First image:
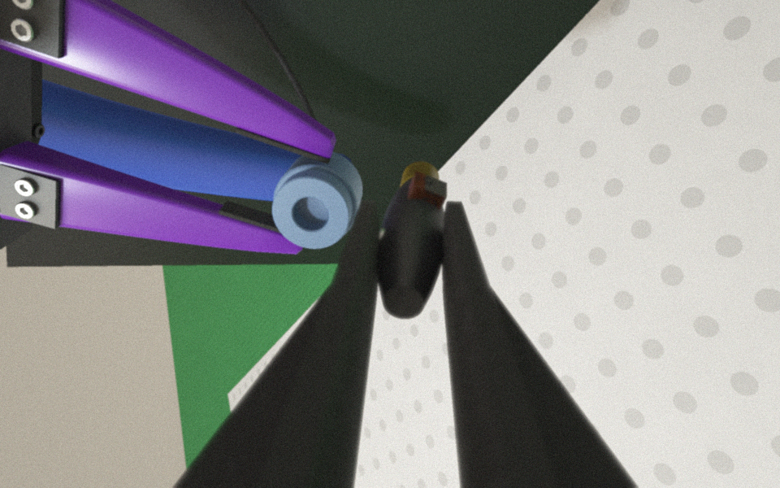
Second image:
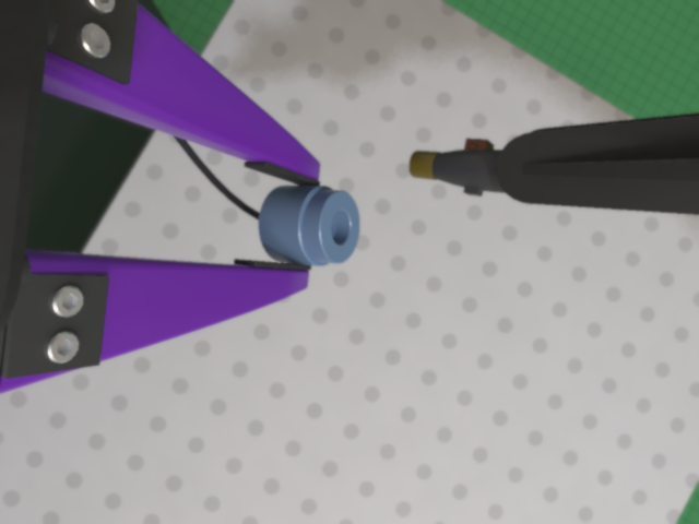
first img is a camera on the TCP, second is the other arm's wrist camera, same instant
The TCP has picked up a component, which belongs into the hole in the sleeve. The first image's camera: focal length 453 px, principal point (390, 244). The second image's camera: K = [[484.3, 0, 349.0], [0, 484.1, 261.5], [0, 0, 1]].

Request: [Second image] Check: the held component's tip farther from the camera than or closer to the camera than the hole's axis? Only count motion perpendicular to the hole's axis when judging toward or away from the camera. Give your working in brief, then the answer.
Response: The second image: leading end at (415, 164), hole at (341, 227)
The first image: leading end at (421, 178), hole at (310, 214)
Let g be the gap along the axis, d the offset away from the second image's camera, and s the offset downward in the second image
s ≈ -21.4 mm
In the second image it looks 24.6 mm out along the axis: 0.84 g + 0.55 d + 0.05 s = 24.6
In the first image it looks 20.8 mm across the axis (right is positive): 0.95 d + 0.32 s = 20.8
Solving: g = 11.5 mm, d = 29.1 mm
=> Farther

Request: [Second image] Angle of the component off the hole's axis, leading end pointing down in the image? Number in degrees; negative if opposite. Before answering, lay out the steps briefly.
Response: Leading end at (415, 164)
20 mm back along its center line: (469, 168)
If it were straight, that would be at (470, 162)
The difference has a component of 6.1 px down in the image
At about 3.09 px/mm, that's 6.1 / 3.09 = 2.0 mm
Its tail end leans asin(2.0 / 20) = 6° that way, so its leading end points up in the image
=> -6

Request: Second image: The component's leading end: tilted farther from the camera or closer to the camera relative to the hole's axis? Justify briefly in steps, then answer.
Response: If it were straight, the component would be seen about 65° from end-on
It's seen about 62° from end-on
Its tail end leans 65 - 62 = 3° closer to the camera, so its leading end points farther from the camera
=> Farther

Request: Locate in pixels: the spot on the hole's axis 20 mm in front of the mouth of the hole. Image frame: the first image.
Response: (295, 244)

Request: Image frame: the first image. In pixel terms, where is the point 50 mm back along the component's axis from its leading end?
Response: (403, 299)

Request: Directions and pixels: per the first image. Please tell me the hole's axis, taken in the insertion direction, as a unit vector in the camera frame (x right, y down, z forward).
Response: [0.05, -0.45, 0.89]

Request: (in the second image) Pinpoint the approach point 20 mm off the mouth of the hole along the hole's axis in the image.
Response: (397, 230)

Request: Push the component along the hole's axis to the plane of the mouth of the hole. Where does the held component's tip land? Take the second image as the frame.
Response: (386, 164)

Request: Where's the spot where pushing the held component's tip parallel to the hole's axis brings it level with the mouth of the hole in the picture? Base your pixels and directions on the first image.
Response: (420, 165)
